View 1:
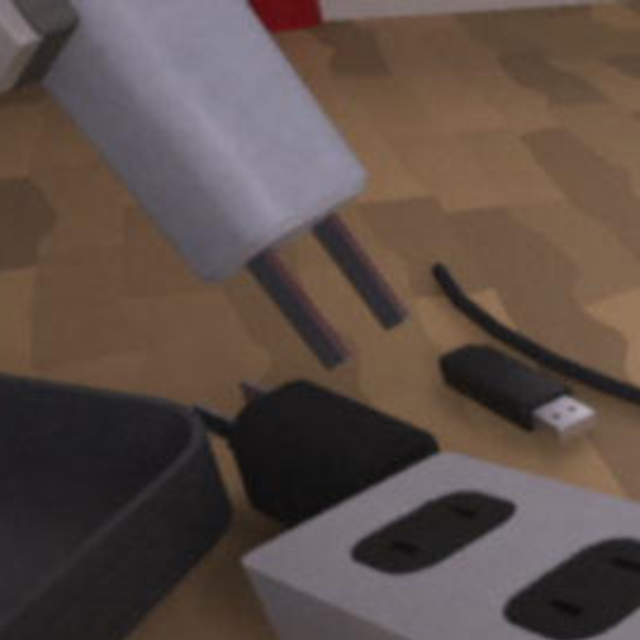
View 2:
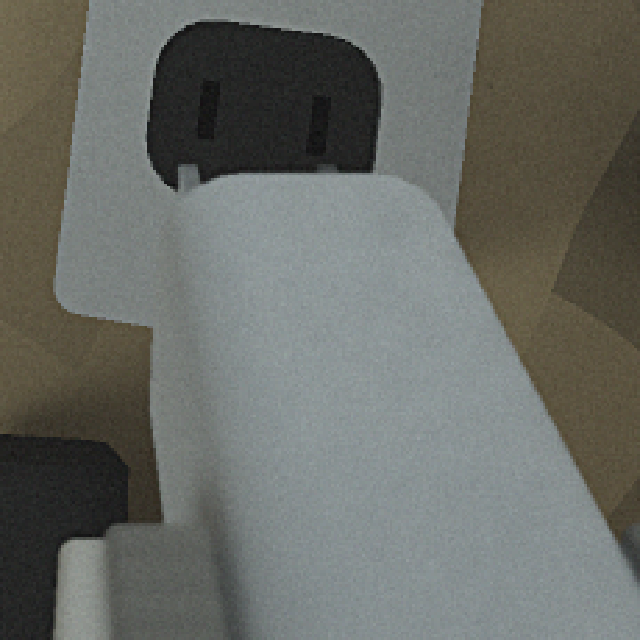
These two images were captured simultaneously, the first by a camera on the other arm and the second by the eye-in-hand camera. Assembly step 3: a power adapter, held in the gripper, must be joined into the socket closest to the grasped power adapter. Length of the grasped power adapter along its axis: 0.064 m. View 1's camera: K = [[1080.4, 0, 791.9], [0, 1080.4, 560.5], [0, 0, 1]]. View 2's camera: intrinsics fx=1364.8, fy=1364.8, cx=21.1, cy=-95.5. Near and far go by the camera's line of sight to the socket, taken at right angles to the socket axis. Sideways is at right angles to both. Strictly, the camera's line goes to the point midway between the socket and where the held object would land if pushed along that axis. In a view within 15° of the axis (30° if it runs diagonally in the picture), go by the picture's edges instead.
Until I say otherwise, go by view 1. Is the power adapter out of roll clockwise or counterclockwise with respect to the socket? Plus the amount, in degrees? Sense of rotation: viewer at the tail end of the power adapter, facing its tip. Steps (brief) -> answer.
Across its tip, its midline runs from [336, 367] to [402, 322]
Matched to the socket, that would run from [334, 368] to [404, 321]
So it's rolled about 6° counterclockwise
Answer: Counterclockwise, 6°
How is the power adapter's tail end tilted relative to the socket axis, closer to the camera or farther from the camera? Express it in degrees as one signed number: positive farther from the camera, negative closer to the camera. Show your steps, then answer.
If it were straight, the power adapter would be seen about 74° from end-on
It's seen about 87° from end-on
Its tail end leans 87 - 74 = 13° farther from the camera, so its tip points closer to the camera
Answer: 13
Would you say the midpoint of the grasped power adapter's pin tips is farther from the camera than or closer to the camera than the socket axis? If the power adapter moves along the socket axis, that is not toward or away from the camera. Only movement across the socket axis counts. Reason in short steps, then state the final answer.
Tip at [370, 344], socket at [434, 529]
Gap along the axis ≈ 32.1 mm
Pushed straight in, it lands at [433, 521]
Its miss has a component of 8.2 px farther from the camera
Scale that way ≈ 2.51 px/mm
Offset = 8.2 / 2.51 = 3.3 mm
Answer: Farther
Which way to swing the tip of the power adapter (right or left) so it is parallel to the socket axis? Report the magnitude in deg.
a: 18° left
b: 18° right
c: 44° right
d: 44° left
a
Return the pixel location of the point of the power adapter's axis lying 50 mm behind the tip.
[136, 34]
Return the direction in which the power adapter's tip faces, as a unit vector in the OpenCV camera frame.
[0.49, 0.78, 0.40]
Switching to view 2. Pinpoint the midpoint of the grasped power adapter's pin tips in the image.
[254, 192]
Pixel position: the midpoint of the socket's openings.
[263, 118]
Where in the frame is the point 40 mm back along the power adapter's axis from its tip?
[354, 524]
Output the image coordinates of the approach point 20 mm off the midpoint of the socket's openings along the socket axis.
[272, 145]
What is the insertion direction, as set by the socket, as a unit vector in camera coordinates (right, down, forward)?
[0.13, 0.02, 0.99]
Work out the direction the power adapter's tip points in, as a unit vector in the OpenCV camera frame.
[0.00, -0.34, 0.94]
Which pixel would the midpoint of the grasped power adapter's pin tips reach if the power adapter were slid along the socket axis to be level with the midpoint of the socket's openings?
[244, 139]
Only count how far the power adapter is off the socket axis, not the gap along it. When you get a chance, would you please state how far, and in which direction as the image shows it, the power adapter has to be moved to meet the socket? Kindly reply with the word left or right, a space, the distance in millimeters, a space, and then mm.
right 2.2 mm
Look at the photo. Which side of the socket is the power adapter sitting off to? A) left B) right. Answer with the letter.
A
